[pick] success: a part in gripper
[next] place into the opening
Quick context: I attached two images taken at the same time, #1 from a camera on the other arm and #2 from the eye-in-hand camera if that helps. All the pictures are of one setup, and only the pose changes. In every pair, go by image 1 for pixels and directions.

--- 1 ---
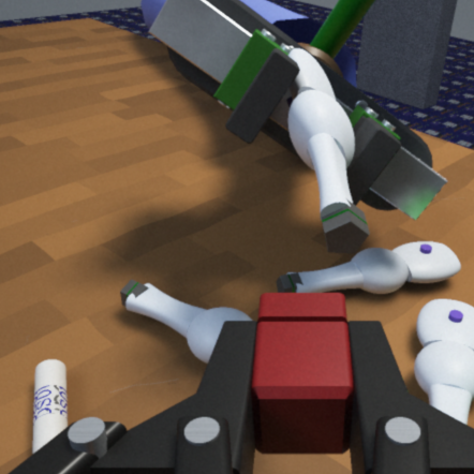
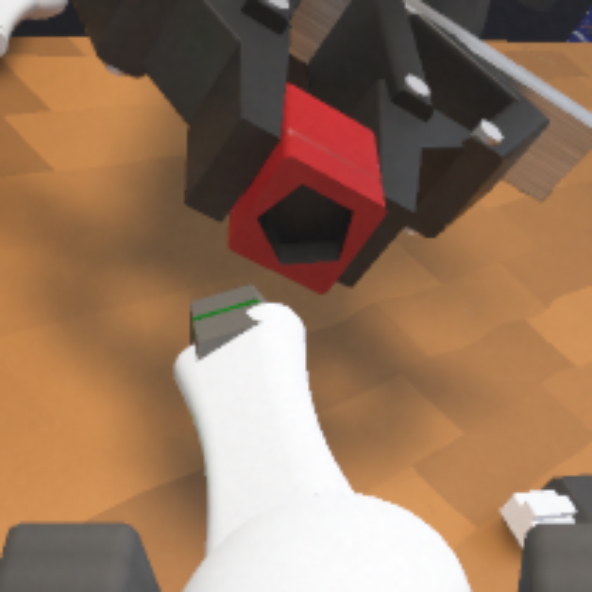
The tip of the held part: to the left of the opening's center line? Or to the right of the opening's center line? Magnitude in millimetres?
10.4 mm right
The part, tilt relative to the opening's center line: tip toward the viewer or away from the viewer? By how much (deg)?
9° away
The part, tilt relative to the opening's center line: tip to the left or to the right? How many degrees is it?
5° right
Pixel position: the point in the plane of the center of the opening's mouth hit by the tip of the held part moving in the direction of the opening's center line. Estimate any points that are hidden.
[355, 325]
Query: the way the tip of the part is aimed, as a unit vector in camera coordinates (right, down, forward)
[0.10, 0.69, -0.72]
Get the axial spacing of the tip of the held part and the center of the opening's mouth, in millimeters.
30.2

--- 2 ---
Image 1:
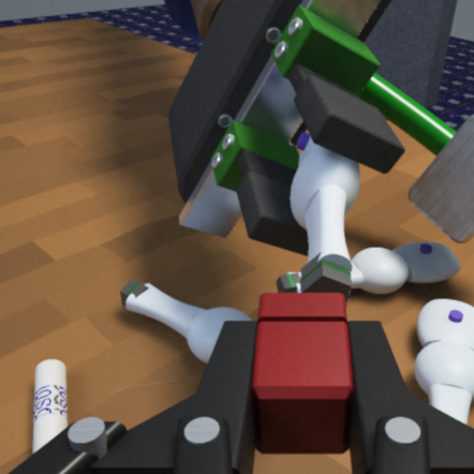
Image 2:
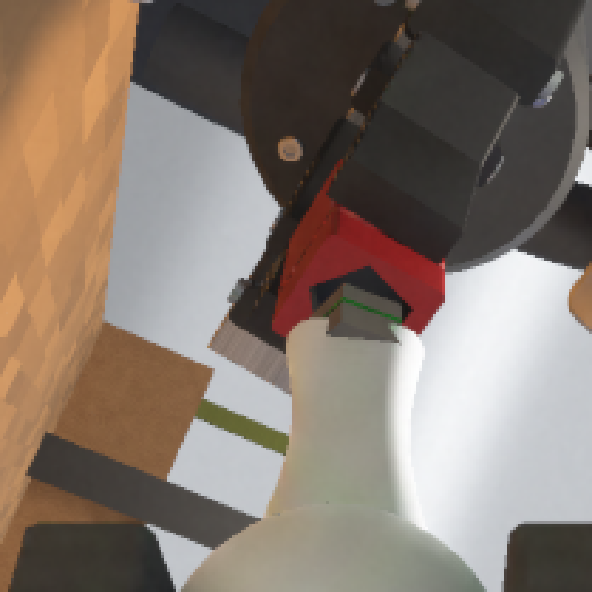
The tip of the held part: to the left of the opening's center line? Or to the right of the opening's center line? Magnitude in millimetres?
5.3 mm right
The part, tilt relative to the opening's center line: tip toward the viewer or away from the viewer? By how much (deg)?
1° away
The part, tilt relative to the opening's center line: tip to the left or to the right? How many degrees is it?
1° left
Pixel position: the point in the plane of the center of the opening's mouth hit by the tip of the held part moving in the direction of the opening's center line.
[329, 335]
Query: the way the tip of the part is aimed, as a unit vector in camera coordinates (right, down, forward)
[-0.02, 0.59, -0.81]
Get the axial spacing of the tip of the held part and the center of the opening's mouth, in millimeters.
12.5
